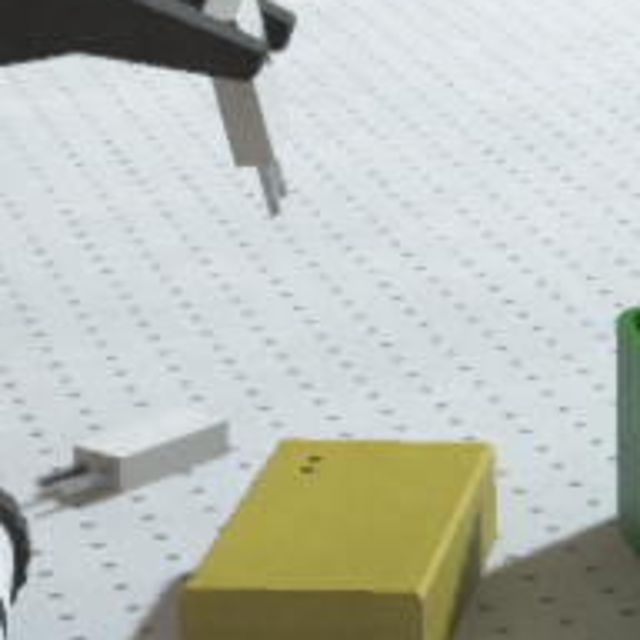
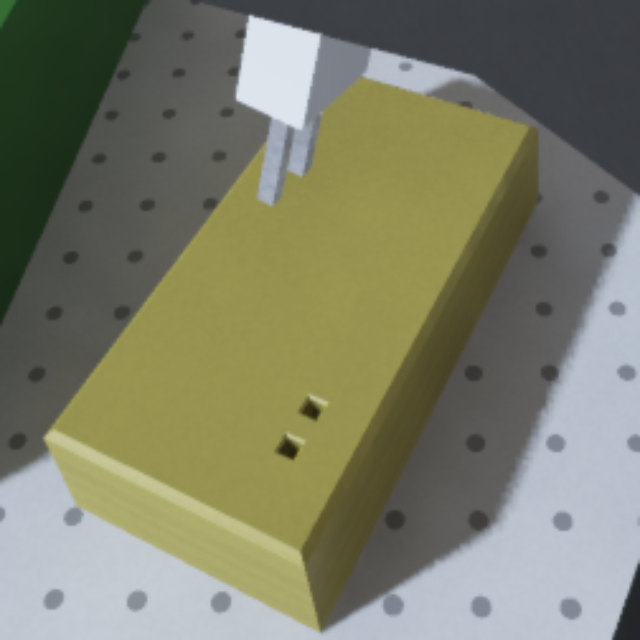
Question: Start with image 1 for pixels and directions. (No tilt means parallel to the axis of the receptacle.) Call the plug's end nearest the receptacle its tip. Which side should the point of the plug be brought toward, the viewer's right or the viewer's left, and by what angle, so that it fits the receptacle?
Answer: The viewer's left, 11.8°
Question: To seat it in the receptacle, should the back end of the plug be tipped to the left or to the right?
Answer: right
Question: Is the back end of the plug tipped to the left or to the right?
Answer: left
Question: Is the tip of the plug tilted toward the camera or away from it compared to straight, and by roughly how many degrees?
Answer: Away from the camera, 14.6°
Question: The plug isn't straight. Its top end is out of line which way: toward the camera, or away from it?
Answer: toward
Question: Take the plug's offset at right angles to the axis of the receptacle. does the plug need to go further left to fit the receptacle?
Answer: no
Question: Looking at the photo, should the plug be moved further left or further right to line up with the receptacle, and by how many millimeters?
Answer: Further right, 3.5 mm
